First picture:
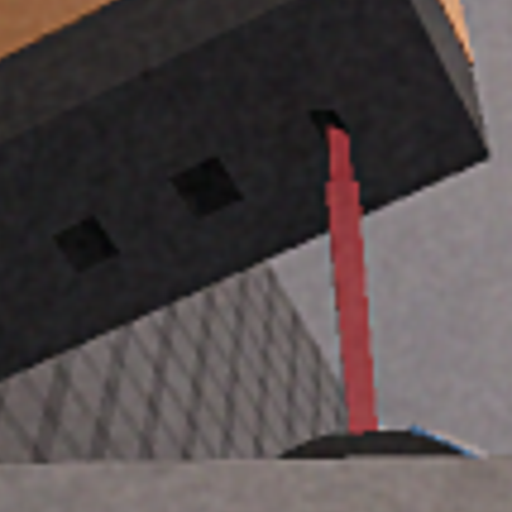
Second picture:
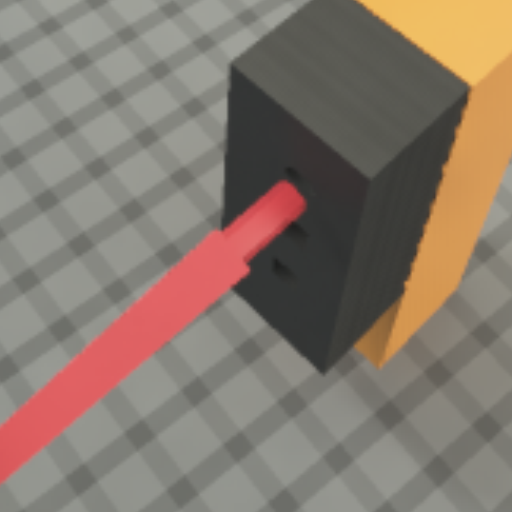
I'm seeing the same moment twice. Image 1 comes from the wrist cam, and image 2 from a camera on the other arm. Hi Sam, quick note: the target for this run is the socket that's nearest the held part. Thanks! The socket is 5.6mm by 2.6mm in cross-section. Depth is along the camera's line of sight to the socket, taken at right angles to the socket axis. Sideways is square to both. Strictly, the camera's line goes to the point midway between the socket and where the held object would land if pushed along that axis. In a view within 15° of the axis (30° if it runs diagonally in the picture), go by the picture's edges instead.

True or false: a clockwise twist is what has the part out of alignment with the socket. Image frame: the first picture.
True
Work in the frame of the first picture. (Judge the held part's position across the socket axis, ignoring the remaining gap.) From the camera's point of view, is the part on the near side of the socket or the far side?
The far side.
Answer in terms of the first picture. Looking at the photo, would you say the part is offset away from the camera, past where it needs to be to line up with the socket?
Yes
